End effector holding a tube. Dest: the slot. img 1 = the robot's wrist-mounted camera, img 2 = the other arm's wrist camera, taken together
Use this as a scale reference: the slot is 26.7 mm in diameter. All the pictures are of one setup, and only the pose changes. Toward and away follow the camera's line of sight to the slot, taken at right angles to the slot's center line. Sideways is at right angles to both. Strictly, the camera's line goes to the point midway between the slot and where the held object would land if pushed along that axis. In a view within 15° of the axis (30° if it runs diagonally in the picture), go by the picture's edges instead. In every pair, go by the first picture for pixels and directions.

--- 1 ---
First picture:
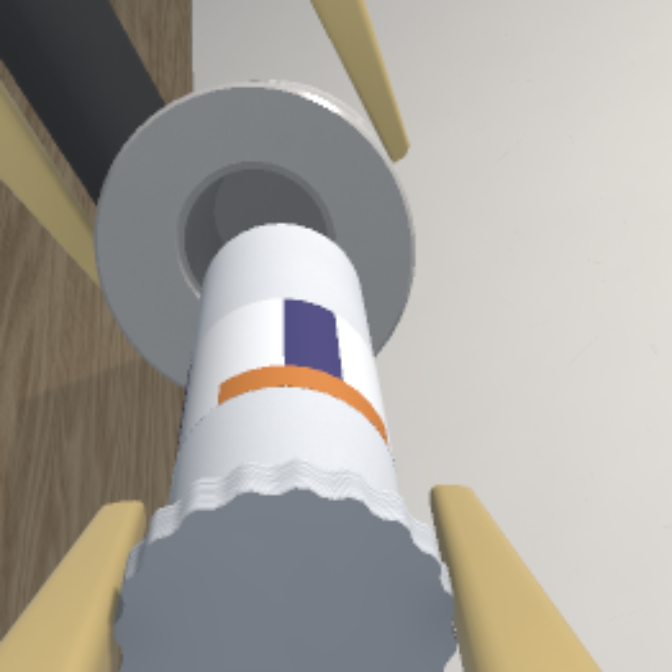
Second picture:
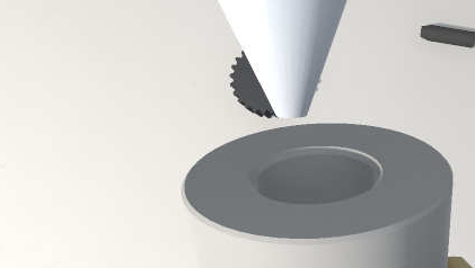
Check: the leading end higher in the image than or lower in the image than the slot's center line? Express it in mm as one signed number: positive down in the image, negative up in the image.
1.1

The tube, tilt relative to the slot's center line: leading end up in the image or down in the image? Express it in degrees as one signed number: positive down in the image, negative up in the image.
-9

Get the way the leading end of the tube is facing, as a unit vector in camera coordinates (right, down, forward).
[-0.09, -0.49, 0.87]

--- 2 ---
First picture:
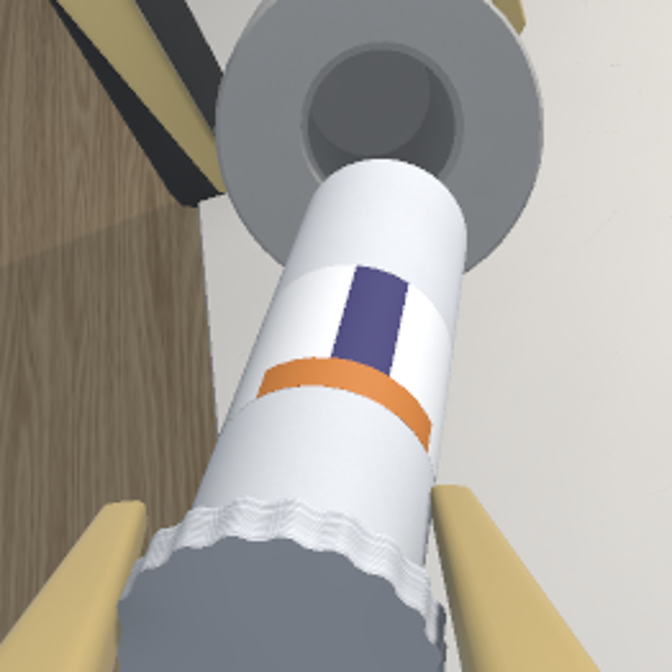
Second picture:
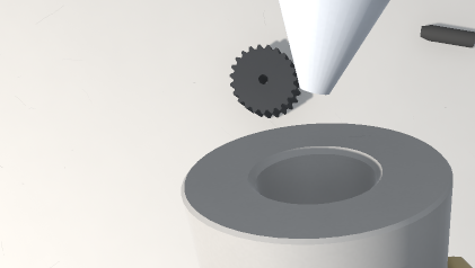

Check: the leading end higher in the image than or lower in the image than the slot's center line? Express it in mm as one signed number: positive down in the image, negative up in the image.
6.0

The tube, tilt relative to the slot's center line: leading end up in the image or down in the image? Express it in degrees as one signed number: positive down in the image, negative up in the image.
-12

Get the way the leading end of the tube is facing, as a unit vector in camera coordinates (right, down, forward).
[0.10, -0.61, 0.79]

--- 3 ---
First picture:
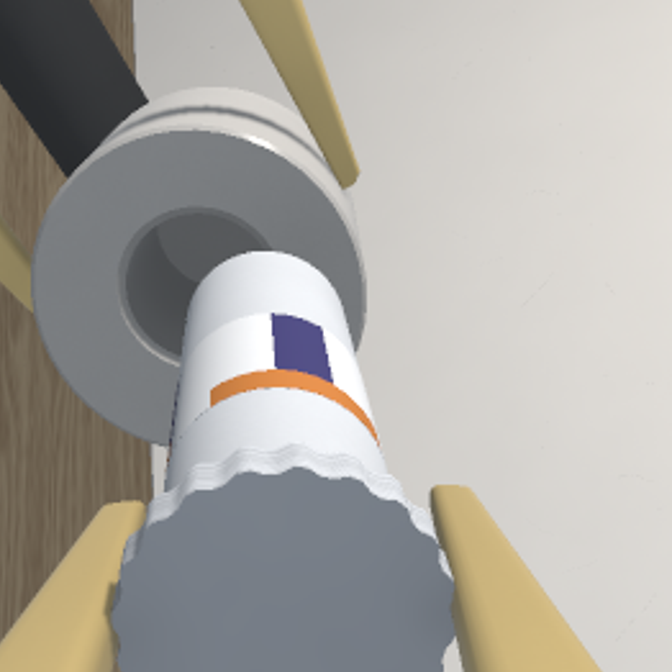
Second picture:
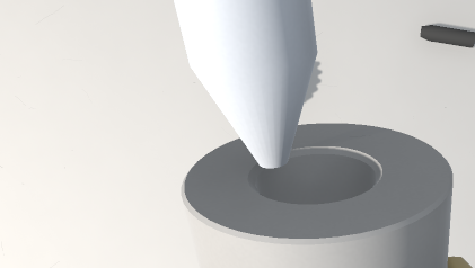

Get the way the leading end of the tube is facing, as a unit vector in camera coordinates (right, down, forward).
[-0.12, -0.43, 0.90]

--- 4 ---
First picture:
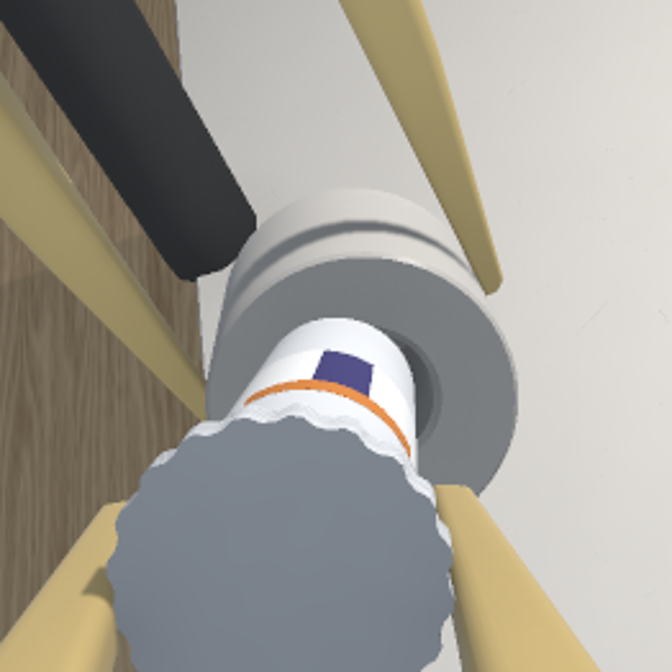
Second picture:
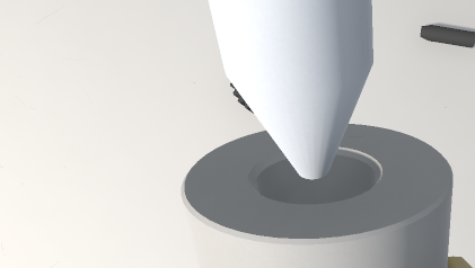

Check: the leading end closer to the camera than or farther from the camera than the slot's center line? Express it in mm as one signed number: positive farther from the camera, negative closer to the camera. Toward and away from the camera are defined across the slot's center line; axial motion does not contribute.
-7.7

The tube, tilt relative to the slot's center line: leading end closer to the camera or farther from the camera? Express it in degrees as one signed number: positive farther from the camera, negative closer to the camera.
10

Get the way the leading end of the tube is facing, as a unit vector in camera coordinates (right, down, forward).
[0.01, -0.28, 0.96]

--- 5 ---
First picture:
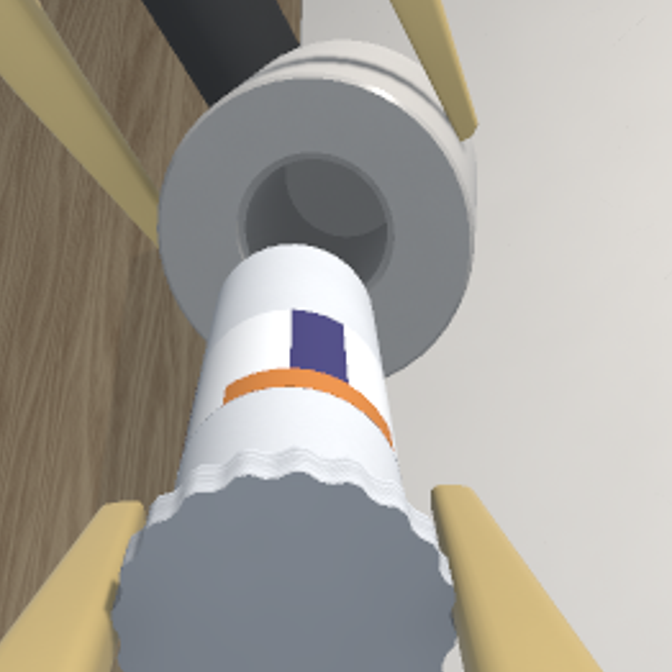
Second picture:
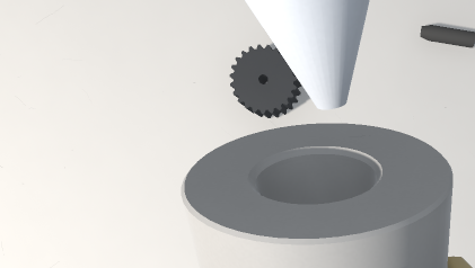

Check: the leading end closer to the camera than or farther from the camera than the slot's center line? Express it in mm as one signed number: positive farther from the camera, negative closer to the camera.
6.0

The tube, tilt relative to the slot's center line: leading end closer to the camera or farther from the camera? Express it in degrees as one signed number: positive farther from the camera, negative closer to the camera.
4

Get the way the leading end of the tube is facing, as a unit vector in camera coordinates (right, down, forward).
[-0.07, -0.44, 0.89]
